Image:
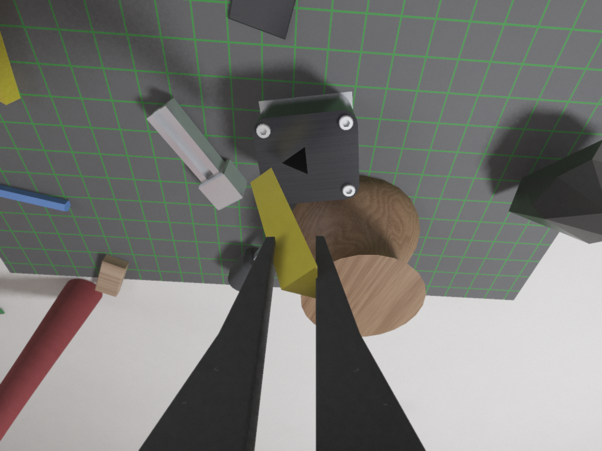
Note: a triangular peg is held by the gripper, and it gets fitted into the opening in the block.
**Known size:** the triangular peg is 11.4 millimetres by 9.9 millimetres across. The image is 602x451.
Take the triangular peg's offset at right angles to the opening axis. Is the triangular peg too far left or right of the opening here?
left
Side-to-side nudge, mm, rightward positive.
13.1 mm
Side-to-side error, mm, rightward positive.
-13.1 mm
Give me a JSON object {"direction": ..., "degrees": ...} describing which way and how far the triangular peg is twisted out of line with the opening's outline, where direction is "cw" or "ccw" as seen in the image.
{"direction": "cw", "degrees": 4}
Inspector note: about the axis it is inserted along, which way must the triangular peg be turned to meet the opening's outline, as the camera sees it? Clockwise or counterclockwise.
counterclockwise
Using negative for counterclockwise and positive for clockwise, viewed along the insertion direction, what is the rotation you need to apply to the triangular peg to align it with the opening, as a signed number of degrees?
-4°
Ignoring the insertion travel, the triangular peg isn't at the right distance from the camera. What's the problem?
It's too far from the camera.
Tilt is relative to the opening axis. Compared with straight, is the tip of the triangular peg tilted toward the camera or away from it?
The tip is tilted 5° away from the camera.
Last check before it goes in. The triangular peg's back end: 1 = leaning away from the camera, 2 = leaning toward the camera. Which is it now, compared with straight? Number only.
2
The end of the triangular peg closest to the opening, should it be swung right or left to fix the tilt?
It should be swung right.
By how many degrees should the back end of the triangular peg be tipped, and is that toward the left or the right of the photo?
15°, toward the left.
